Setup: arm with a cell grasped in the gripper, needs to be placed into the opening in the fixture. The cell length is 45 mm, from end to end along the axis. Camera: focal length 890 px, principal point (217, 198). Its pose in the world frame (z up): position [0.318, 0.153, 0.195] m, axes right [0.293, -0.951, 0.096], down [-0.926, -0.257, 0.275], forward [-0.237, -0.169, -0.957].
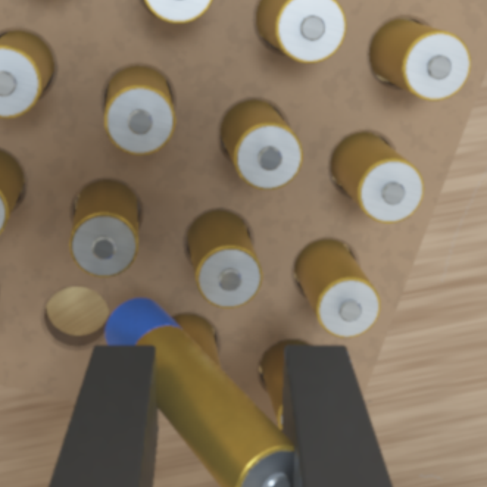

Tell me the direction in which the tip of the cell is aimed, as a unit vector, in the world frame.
[-0.03, 0.39, -0.92]
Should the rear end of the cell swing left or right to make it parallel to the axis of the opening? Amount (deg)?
left, 23°
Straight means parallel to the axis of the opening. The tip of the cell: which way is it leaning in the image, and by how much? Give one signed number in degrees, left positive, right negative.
23°
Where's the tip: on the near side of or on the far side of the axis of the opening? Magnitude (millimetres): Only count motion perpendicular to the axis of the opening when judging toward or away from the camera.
near side, 4.3 mm
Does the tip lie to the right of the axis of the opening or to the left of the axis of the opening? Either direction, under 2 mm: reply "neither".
right
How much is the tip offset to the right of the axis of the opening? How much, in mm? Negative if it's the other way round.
9.8
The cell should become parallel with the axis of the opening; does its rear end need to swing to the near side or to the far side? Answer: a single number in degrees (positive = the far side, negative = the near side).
-3
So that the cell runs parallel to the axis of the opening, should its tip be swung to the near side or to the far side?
far side
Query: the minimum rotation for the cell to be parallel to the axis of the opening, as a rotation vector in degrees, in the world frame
[-23, -2, 0]
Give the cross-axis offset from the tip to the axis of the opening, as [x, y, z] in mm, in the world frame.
[-6.2, 8.7, 0.0]
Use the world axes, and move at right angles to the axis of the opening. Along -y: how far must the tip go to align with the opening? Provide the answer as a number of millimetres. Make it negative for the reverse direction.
-8.7
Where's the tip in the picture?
(134, 325)
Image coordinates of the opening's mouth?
(76, 318)
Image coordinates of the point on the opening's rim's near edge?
(78, 287)
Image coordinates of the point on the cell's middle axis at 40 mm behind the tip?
(257, 465)
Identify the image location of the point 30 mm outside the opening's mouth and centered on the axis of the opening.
(65, 402)
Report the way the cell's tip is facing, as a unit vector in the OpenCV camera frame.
[-0.47, -0.33, 0.82]
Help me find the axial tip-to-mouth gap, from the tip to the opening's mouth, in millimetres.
11.7 mm
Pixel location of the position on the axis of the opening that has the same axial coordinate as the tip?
(72, 347)
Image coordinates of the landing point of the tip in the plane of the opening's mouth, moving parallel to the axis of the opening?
(133, 298)
